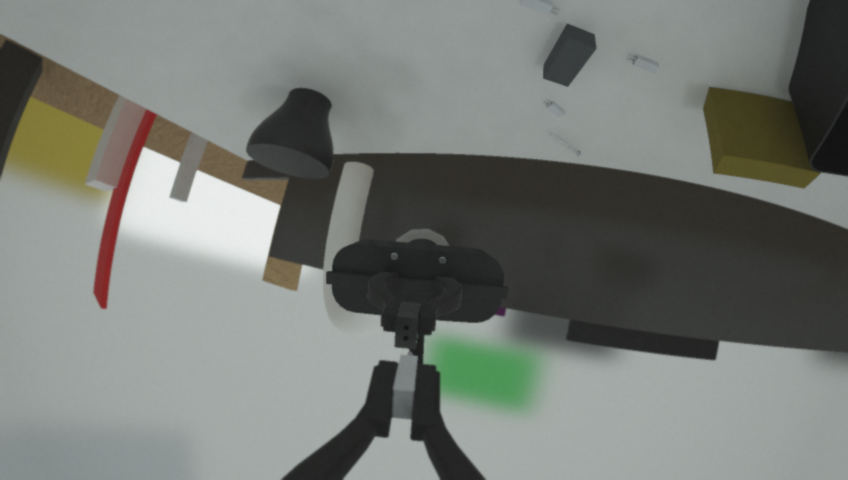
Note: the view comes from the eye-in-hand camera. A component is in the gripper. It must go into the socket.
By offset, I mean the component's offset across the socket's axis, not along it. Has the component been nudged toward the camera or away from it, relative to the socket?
Away from it
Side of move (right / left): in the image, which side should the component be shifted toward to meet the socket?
Left
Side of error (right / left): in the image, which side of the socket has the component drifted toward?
Right
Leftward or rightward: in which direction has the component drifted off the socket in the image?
Rightward
